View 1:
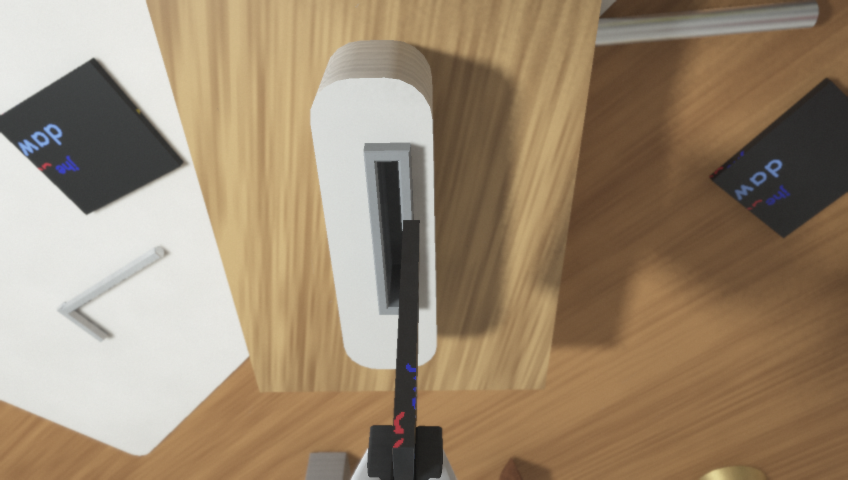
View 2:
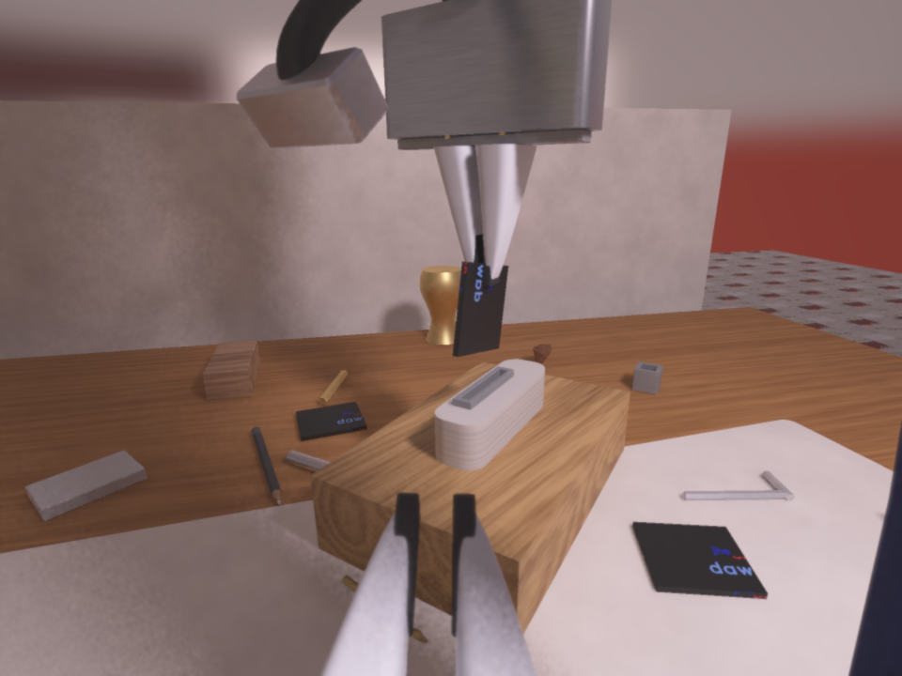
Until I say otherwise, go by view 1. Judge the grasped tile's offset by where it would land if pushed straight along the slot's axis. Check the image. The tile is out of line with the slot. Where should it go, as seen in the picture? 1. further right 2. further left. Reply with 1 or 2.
2
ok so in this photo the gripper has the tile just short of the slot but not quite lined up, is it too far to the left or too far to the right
too far to the right
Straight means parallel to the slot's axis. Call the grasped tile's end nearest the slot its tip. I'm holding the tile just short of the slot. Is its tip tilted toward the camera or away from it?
Toward the camera.
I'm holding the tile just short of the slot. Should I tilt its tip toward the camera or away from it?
Away from the camera.
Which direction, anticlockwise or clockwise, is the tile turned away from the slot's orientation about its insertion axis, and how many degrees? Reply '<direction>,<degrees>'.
clockwise,2
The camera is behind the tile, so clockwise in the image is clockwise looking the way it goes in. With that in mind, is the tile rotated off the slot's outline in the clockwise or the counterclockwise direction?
It's rotated off in the clockwise direction.
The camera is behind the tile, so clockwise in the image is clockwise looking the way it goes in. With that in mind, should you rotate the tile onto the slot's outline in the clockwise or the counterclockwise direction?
Rotate it in the counterclockwise direction.
